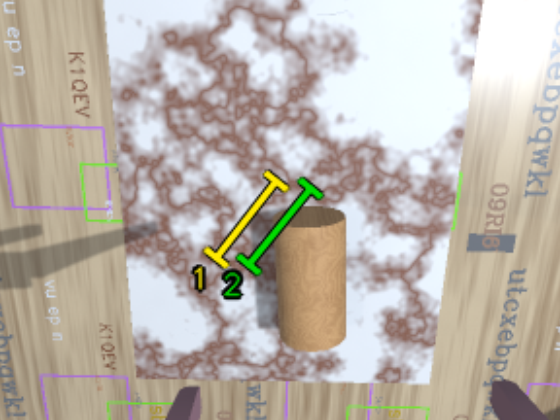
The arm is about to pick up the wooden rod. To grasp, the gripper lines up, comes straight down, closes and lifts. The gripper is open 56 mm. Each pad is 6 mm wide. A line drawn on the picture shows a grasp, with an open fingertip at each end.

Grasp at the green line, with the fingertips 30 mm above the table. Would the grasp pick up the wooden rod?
No
